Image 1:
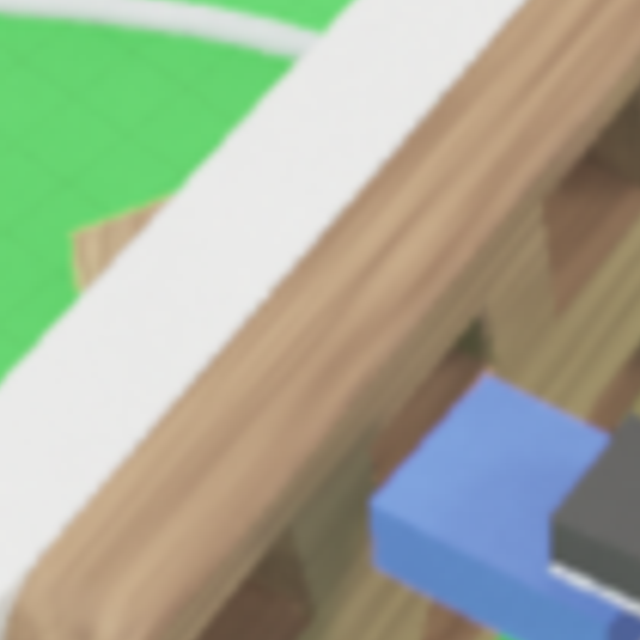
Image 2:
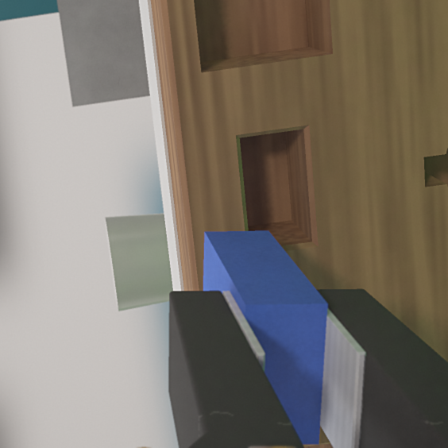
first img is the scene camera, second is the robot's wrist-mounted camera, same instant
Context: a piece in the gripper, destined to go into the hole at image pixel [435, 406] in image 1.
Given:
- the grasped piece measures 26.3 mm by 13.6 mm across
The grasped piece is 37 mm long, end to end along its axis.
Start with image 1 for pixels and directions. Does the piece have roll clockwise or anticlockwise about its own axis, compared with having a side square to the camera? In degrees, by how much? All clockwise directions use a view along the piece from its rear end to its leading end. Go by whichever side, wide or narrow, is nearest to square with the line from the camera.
clockwise, 33°
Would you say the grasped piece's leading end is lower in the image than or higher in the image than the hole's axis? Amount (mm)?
lower, 8.2 mm
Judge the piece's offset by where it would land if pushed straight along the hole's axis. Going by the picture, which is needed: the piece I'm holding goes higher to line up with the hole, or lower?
higher
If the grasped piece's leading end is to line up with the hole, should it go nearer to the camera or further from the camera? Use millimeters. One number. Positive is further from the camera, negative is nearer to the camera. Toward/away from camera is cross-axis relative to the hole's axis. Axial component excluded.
20.0
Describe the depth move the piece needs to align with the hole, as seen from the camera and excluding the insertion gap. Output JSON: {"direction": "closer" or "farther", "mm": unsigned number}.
{"direction": "farther", "mm": 20.0}
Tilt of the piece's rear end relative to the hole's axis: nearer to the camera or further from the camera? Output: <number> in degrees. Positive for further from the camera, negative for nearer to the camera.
0
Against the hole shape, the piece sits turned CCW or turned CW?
CW
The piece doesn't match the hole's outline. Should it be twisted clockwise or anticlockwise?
anticlockwise
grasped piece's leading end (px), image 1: (431, 471)
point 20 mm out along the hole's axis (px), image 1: (551, 464)
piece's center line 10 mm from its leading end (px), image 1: (493, 502)
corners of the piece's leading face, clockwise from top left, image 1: (485, 376), (488, 440), (376, 567), (370, 503)
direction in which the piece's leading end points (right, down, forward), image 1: [-0.86, -0.39, 0.32]
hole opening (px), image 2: (277, 191)
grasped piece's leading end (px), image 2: (234, 288)
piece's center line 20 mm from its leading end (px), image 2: (258, 330)
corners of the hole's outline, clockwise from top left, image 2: (240, 138), (305, 129), (313, 243), (251, 251)
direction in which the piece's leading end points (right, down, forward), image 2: [0.02, -0.22, 0.98]
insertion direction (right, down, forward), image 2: [0.02, -0.22, 0.98]
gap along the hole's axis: 12.7 mm
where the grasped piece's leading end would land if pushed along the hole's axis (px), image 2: (222, 266)
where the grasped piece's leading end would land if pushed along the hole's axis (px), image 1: (354, 432)
